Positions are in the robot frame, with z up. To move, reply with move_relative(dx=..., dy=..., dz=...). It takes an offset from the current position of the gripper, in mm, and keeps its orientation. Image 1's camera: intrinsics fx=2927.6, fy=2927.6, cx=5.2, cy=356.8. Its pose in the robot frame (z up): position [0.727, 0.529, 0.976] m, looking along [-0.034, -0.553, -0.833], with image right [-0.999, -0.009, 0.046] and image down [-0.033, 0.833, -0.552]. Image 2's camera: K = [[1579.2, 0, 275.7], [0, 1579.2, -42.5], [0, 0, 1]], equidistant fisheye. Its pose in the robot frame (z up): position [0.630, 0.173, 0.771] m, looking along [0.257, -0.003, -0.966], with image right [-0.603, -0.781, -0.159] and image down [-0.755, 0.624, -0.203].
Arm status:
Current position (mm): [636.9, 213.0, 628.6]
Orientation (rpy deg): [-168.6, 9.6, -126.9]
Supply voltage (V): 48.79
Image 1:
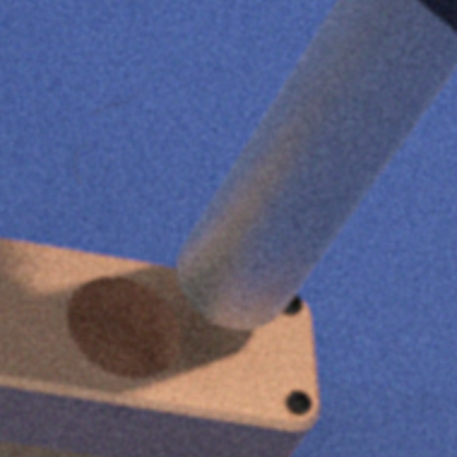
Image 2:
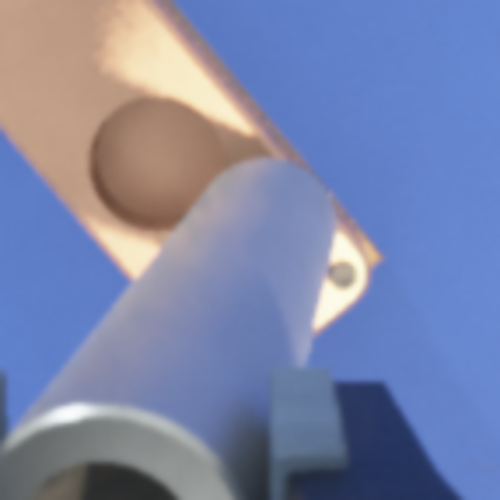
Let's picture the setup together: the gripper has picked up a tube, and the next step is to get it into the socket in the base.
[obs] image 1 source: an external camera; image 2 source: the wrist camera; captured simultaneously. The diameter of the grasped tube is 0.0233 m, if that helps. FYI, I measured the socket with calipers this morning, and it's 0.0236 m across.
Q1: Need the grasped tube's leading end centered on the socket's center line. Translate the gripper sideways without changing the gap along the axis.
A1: move_relative(dx=18.2, dy=8.9, dz=5.0)

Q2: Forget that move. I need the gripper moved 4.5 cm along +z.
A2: move_relative(dx=0.0, dy=0.0, dz=45.0)

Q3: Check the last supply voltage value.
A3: 48.79 V
